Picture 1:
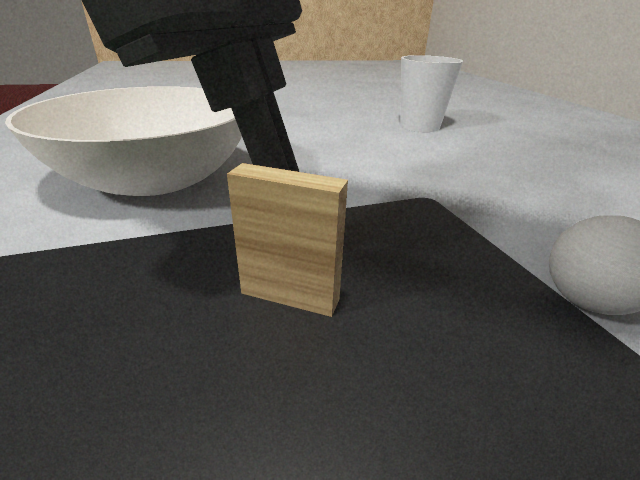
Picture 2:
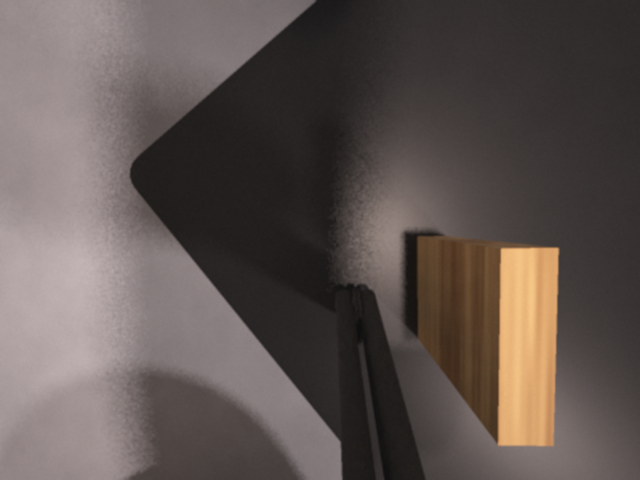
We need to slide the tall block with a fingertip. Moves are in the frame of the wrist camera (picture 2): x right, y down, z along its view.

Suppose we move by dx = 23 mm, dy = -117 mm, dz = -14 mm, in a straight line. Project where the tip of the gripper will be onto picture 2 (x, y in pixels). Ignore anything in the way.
(413, 39)

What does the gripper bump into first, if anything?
Nothing
